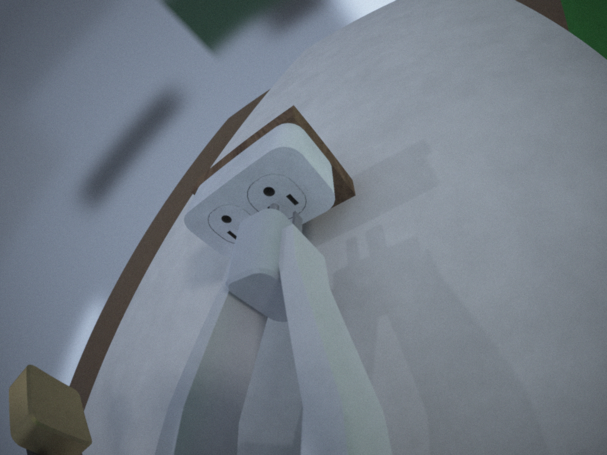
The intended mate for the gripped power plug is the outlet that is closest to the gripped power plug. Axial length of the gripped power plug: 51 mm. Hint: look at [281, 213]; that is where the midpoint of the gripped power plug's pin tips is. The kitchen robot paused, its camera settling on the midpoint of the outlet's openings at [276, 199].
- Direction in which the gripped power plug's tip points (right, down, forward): [0.02, -0.69, 0.73]
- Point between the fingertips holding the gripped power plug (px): [277, 255]
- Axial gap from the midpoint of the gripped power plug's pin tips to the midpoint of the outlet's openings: 6 mm

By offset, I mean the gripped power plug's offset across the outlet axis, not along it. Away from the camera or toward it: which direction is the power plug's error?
Away from the camera.

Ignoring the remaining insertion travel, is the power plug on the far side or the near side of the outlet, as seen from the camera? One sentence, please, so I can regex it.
It is on the far side.
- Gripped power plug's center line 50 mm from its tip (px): [272, 299]
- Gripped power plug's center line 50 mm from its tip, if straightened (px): [272, 299]
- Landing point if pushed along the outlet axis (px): [282, 205]
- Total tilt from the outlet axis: 0.0 degrees
